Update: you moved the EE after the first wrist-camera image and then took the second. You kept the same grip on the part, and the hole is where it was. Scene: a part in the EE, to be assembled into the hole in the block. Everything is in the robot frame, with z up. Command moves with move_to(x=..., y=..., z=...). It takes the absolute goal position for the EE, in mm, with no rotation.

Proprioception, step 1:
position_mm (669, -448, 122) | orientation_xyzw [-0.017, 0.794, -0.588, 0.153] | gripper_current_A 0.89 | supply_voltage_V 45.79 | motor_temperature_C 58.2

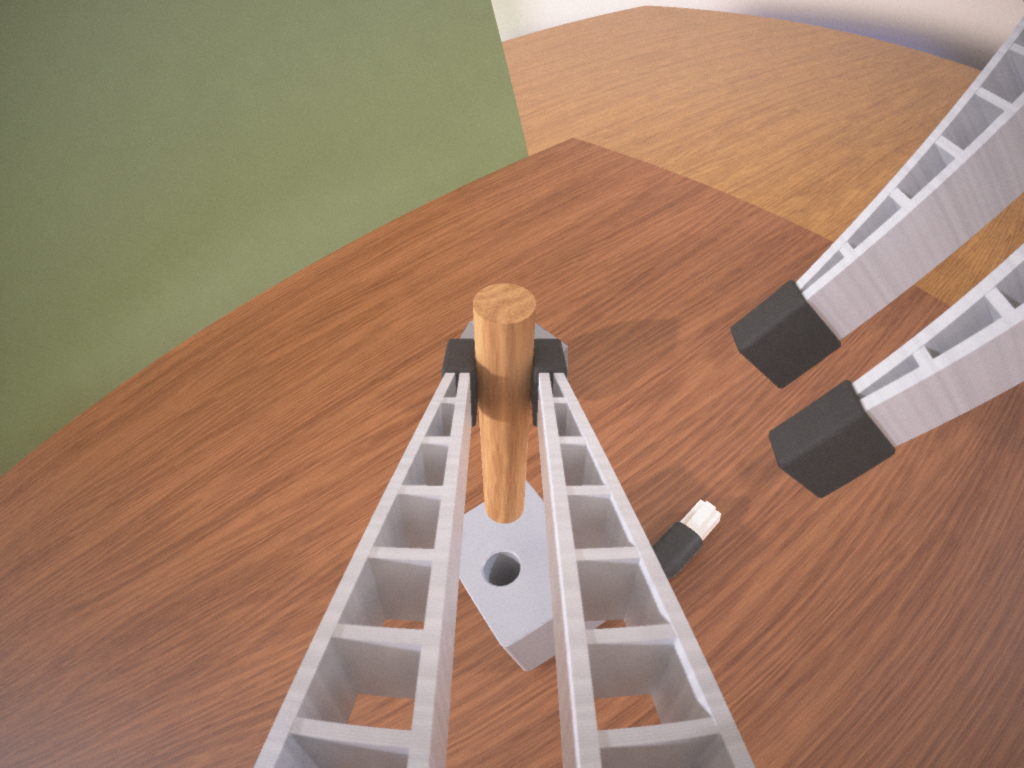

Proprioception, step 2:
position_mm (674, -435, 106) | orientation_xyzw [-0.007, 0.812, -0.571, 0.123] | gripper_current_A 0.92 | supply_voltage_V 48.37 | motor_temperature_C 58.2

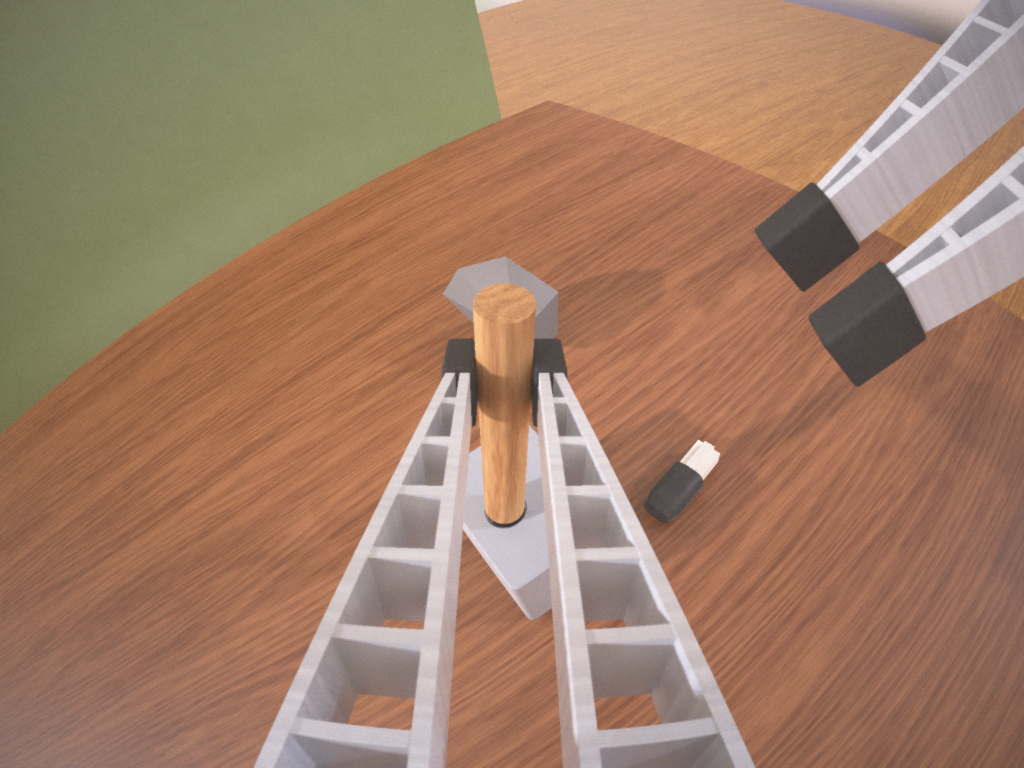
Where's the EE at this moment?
(674, -435, 106)

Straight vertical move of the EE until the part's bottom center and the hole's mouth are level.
move_to(x=674, y=-435, z=104)

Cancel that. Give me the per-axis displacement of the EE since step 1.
(5, 13, -16)

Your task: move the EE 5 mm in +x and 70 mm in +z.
move_to(x=679, y=-435, z=176)

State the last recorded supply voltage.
48.37 V
